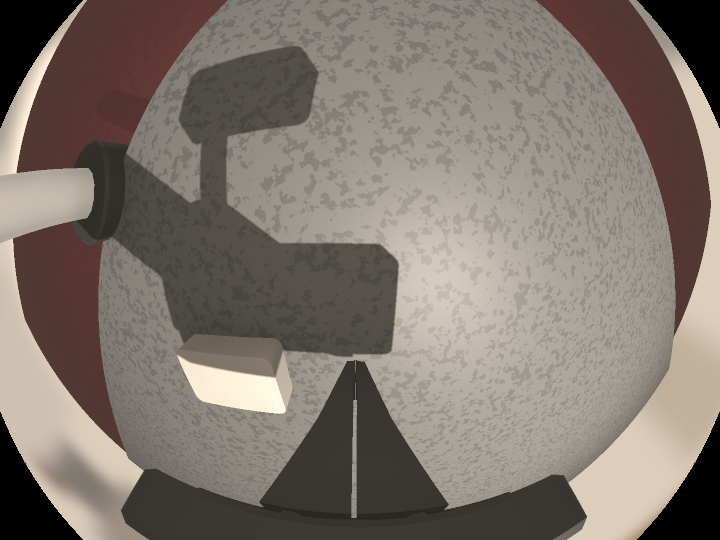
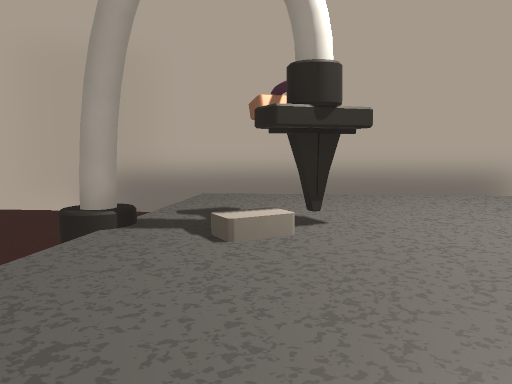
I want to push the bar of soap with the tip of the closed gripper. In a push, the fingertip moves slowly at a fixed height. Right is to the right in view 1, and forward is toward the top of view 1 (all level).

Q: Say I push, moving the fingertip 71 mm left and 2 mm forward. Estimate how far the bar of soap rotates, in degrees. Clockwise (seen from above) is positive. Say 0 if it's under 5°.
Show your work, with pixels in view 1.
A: The push goes from [355, 369] to [244, 360].
In view 1, it goes mostly left.
The center of mass is at [233, 373]. Projected to the push's height, it's at [231, 378].
The push's line passes above the center of mass.
Pushing left, above the center of mass, turns it counterclockwise.
Answer: -12
